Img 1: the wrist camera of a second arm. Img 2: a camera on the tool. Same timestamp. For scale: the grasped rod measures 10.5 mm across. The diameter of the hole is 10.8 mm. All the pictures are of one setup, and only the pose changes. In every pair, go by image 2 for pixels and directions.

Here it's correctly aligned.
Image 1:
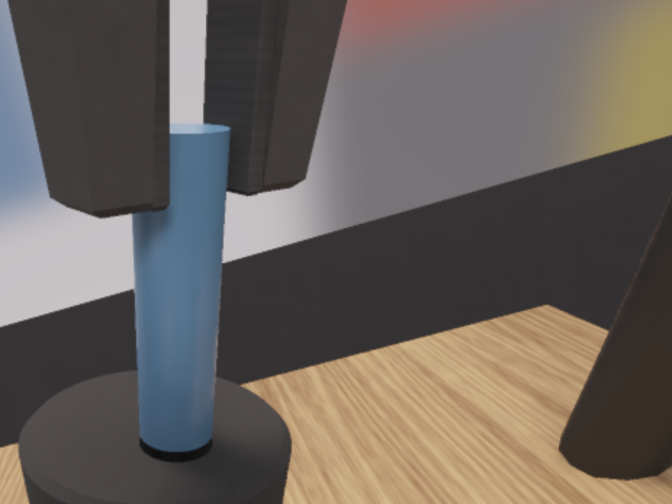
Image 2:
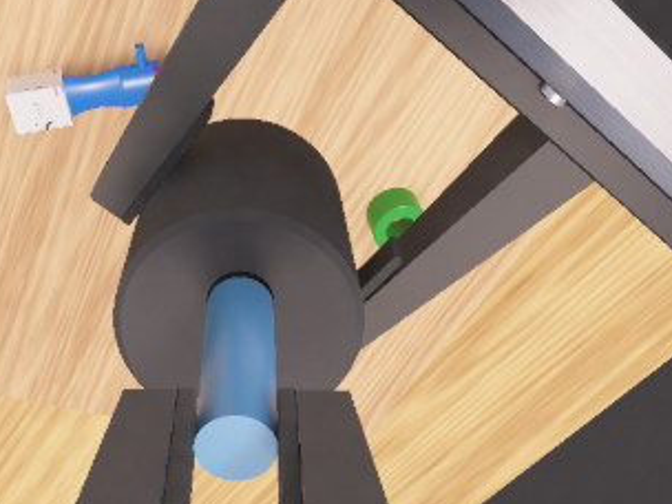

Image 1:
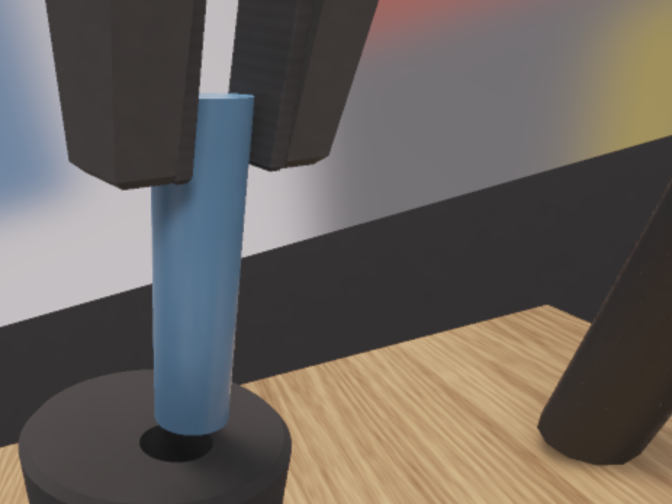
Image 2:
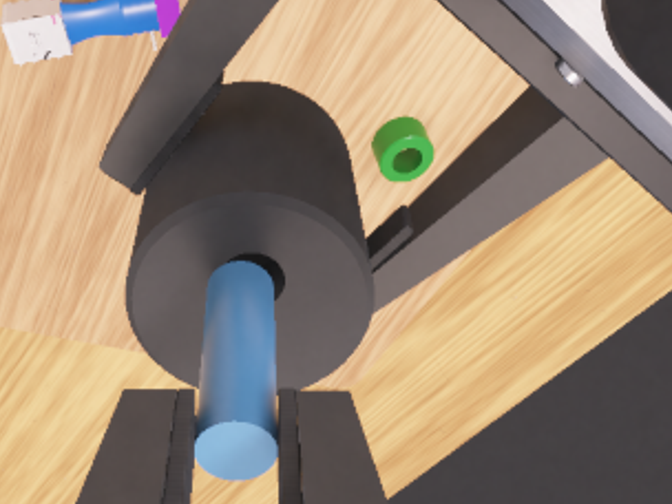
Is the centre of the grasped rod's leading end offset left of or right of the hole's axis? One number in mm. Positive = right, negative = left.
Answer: -1.8
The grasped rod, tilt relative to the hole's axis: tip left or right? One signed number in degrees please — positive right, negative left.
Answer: 0
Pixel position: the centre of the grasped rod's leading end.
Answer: (240, 289)
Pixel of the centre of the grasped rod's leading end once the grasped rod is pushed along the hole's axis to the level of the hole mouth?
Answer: (240, 274)
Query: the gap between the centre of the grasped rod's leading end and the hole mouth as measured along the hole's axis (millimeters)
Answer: 4.3 mm

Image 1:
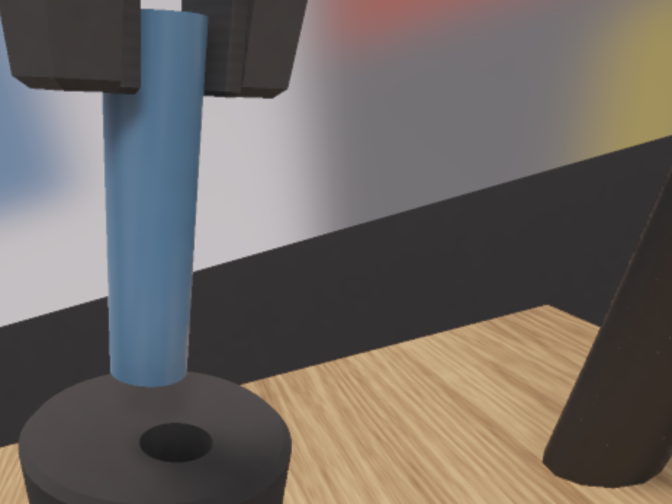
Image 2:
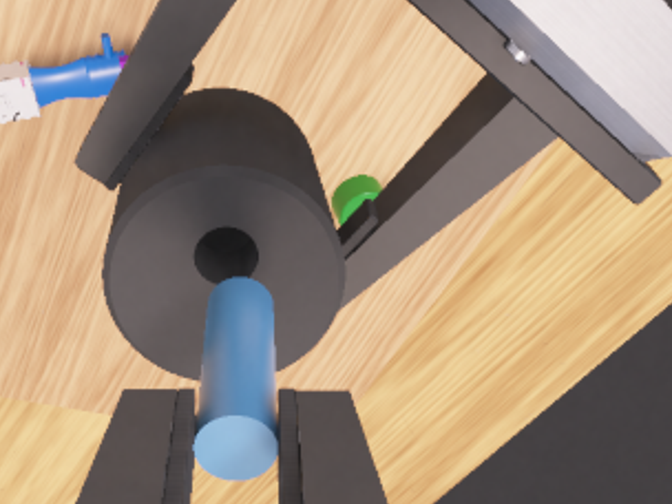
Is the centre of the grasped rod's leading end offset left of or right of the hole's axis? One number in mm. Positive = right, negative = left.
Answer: +1.8
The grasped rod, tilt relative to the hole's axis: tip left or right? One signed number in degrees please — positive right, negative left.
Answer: +3
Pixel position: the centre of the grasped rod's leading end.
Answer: (240, 306)
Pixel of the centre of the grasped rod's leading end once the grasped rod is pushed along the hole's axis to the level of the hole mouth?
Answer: (238, 276)
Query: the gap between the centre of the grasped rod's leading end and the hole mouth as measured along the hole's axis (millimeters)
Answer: 10.3 mm

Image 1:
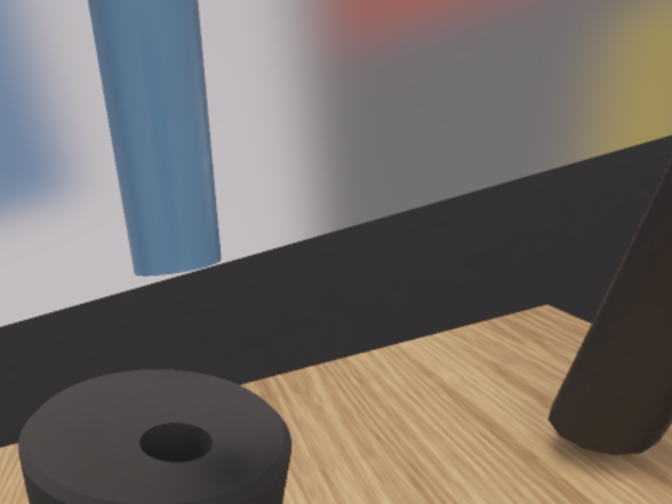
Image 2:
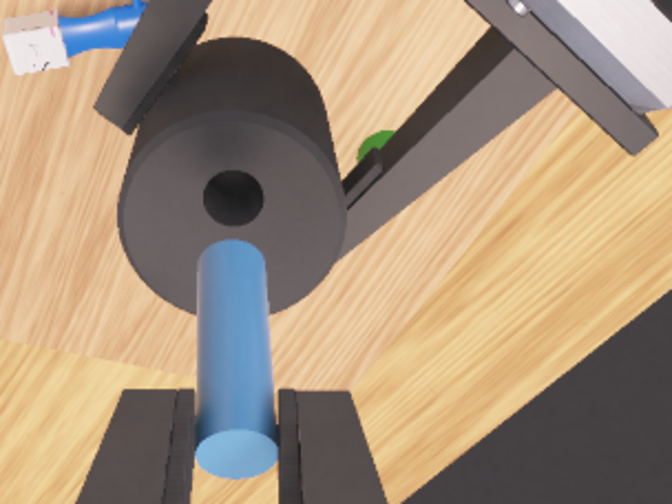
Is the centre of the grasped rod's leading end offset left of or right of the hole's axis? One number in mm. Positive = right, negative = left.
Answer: 0.0
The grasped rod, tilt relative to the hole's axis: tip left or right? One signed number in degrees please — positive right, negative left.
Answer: -2
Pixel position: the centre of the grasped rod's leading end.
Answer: (231, 266)
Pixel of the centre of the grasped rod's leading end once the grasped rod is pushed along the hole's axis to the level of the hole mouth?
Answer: (233, 199)
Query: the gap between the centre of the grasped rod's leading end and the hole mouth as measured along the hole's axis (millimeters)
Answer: 24.2 mm

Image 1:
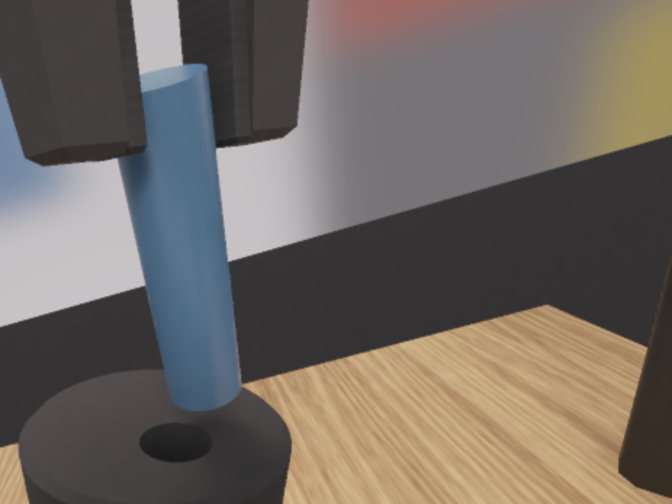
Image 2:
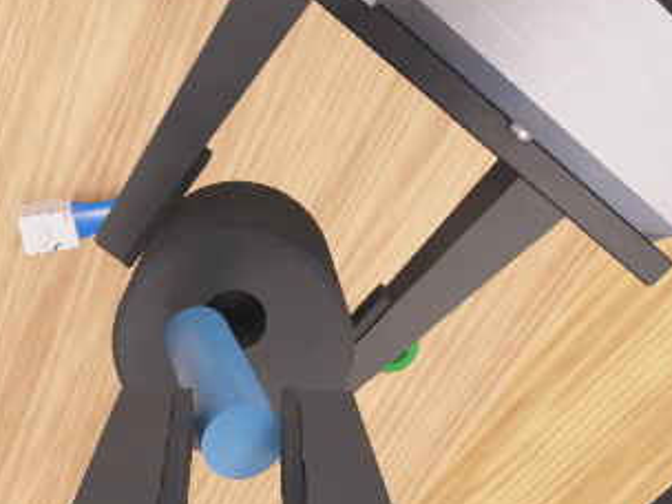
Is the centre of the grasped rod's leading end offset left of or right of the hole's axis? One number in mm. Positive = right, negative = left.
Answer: -5.7
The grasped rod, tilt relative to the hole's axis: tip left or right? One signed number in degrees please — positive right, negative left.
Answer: -13
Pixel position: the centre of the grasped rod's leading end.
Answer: (197, 337)
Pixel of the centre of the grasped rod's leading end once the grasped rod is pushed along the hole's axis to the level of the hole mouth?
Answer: (200, 324)
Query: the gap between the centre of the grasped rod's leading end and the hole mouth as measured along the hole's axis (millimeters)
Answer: 6.4 mm

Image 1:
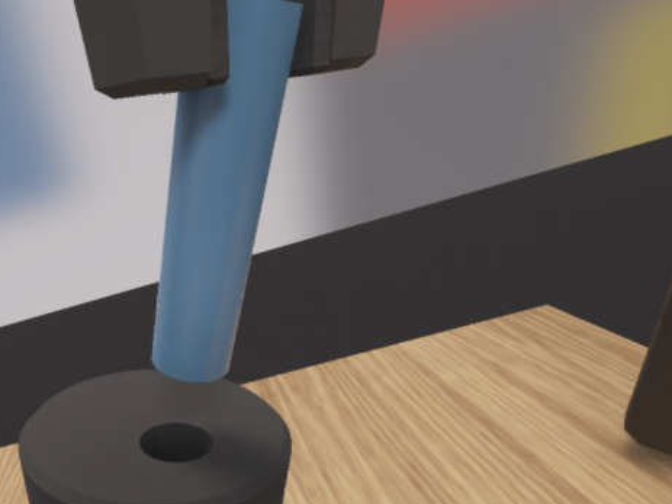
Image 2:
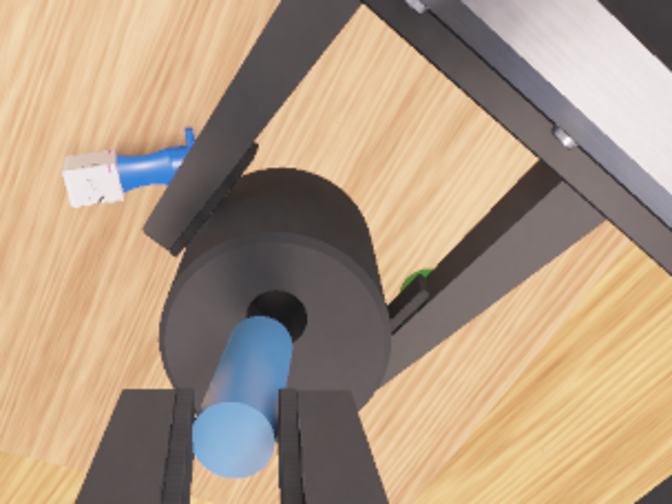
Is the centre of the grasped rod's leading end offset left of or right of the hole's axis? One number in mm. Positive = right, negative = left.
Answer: -2.3
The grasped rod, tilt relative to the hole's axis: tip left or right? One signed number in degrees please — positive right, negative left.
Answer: +3
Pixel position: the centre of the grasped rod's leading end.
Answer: (260, 347)
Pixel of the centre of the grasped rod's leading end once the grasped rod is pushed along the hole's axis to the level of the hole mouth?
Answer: (263, 318)
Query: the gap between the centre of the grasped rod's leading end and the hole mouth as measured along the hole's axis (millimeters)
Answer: 11.7 mm
